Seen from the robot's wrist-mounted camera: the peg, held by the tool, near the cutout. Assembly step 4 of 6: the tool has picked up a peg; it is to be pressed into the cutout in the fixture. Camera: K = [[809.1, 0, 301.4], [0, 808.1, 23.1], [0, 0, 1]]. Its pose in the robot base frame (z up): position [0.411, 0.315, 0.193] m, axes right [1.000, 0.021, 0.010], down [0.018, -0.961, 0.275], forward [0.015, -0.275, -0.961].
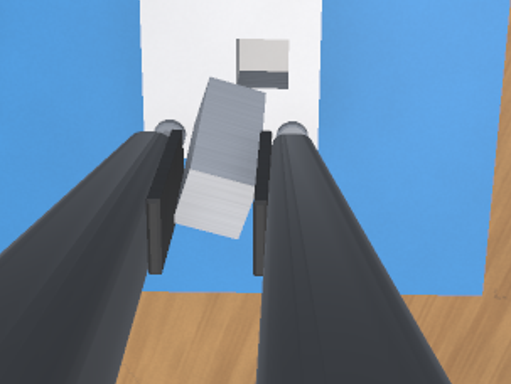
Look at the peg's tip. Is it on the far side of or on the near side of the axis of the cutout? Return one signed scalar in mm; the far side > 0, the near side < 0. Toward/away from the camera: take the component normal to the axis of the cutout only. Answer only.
3
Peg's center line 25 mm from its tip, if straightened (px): [217, 169]

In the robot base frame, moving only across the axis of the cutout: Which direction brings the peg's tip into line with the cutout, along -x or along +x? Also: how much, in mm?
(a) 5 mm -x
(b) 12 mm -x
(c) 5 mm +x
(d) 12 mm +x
c
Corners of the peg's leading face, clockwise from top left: [209, 76], [266, 92], [249, 139], [194, 123]
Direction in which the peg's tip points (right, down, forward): [0.00, -0.44, 0.90]

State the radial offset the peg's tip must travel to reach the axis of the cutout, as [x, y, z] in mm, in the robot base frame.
[5.2, 1.8, 0.0]

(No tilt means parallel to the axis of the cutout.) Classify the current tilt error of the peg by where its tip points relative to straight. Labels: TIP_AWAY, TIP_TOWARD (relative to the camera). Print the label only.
TIP_TOWARD

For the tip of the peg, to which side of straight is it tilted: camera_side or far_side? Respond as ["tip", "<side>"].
["tip", "camera_side"]
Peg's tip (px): [229, 108]
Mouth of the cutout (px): [262, 64]

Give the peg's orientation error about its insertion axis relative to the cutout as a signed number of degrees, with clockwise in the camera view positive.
17°

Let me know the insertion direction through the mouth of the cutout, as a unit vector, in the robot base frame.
[0.00, 0.00, -1.00]
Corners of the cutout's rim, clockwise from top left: [236, 38], [289, 39], [288, 89], [236, 88]
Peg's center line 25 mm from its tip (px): [216, 193]

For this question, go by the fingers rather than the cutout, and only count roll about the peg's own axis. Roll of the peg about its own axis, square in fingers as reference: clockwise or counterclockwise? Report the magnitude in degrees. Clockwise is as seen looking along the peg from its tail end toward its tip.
Clockwise, 17 deg
